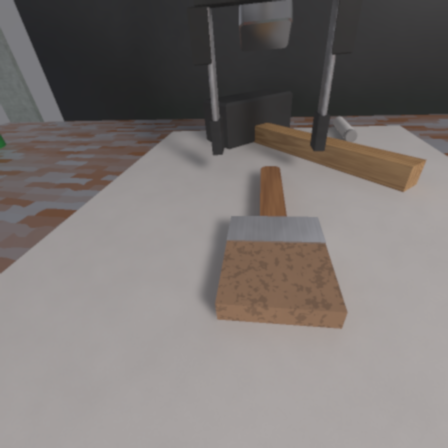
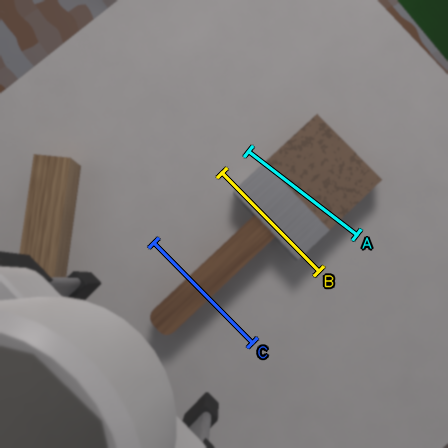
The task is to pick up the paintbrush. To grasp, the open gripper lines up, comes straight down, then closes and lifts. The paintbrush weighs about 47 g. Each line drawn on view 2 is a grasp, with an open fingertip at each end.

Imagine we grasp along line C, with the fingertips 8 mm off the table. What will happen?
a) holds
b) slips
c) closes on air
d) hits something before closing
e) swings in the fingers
a
